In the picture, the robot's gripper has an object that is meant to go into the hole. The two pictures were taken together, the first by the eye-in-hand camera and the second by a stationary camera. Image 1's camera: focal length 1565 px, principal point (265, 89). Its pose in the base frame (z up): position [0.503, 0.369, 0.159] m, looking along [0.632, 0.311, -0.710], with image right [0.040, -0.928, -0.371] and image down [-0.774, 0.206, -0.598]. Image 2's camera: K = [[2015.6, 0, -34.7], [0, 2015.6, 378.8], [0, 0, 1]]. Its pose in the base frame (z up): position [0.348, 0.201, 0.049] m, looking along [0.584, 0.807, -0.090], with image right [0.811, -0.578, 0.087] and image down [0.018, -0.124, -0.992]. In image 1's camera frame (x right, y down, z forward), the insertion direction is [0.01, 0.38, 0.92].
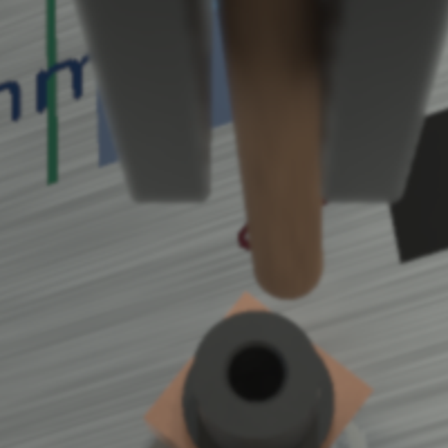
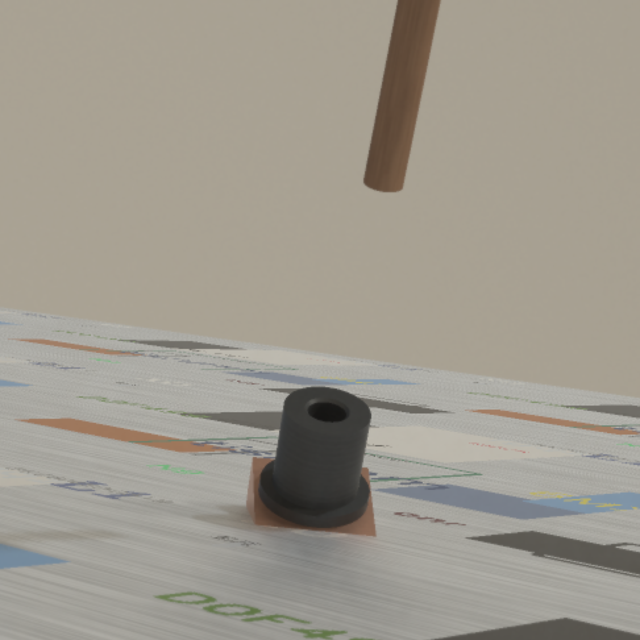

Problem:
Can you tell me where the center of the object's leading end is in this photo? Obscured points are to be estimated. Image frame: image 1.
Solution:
(288, 266)
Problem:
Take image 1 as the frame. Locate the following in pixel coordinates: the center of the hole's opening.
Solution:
(255, 373)
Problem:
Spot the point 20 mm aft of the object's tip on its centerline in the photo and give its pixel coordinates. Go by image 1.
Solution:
(281, 176)
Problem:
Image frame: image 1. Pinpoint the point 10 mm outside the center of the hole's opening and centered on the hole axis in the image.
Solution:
(253, 352)
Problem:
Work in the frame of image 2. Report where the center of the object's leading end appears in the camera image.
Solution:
(383, 184)
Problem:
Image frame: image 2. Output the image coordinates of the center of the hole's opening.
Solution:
(327, 410)
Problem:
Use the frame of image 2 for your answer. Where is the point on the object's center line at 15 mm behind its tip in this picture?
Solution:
(401, 90)
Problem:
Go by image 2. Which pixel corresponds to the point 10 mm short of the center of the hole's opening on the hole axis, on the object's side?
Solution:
(336, 357)
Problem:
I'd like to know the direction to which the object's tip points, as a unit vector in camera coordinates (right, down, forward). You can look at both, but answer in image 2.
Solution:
[-0.08, 0.87, 0.49]
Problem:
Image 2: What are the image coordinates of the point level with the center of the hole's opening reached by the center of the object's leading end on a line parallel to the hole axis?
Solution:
(341, 420)
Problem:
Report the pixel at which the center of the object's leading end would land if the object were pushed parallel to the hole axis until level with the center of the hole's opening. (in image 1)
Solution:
(288, 373)
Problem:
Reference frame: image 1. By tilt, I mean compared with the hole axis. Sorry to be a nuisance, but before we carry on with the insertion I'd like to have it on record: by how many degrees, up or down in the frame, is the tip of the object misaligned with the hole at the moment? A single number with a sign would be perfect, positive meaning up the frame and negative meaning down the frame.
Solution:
-3°
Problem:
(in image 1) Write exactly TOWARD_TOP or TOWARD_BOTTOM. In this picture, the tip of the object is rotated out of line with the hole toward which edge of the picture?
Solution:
TOWARD_BOTTOM
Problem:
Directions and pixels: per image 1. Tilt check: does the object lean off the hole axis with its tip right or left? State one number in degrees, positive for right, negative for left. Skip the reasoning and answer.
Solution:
+1
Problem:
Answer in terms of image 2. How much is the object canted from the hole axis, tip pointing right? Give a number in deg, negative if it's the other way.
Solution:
-1
